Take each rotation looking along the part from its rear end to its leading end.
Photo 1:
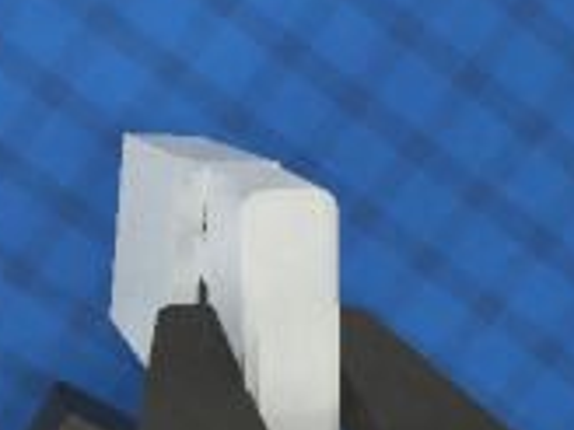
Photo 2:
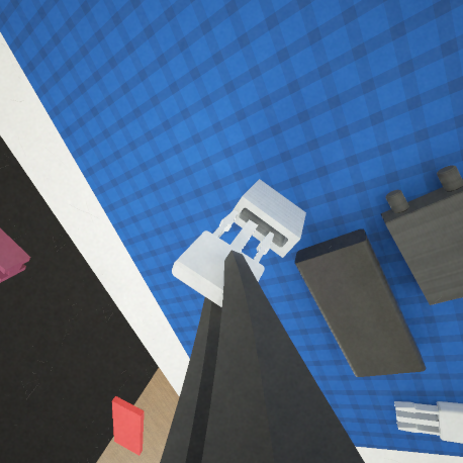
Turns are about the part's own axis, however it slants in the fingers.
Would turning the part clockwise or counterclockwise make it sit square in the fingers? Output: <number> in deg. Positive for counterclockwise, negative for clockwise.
-4
